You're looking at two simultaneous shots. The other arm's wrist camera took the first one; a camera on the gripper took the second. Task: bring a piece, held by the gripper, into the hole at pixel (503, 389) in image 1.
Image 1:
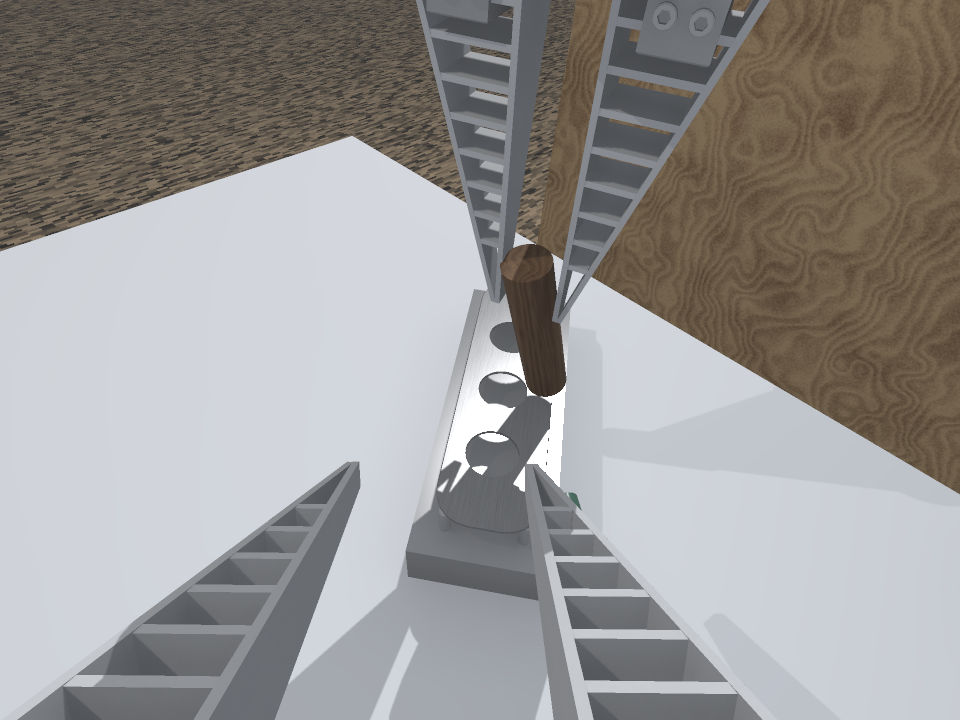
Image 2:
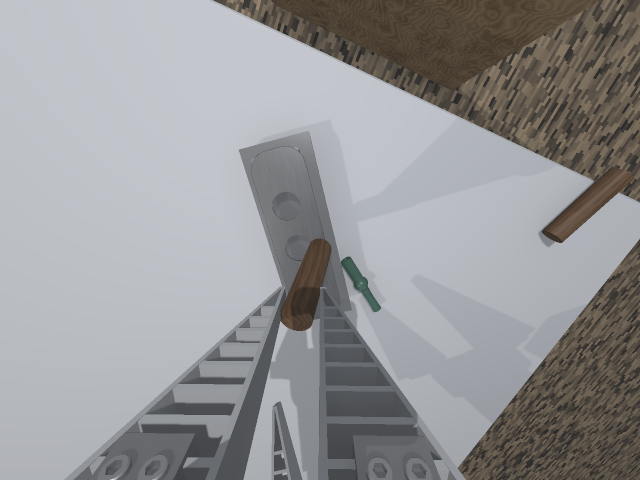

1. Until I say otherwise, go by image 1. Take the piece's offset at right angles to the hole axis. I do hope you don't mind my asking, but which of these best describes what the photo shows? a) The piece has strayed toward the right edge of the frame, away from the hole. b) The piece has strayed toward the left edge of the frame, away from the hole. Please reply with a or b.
a

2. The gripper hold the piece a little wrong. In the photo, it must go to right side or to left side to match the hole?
Left side

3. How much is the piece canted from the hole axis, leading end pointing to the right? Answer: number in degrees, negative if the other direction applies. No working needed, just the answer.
12

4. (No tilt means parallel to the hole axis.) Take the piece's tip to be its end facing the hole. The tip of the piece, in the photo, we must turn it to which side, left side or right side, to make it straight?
left

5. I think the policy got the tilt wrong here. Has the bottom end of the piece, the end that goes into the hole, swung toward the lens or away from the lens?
away

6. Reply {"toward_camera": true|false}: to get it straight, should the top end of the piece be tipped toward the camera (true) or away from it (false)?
{"toward_camera": false}
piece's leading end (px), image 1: [545, 379]
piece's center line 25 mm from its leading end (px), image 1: [540, 347]
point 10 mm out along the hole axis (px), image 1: [504, 375]
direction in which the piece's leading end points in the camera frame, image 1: [0.19, 0.57, 0.80]
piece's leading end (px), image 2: [320, 248]
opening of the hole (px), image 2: [298, 248]
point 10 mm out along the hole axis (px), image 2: [297, 251]
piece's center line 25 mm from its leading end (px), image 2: [314, 266]
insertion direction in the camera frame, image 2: [0.00, -0.28, 0.96]
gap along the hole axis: 13 mm
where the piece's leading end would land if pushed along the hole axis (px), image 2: [320, 244]
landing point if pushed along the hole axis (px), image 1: [541, 397]
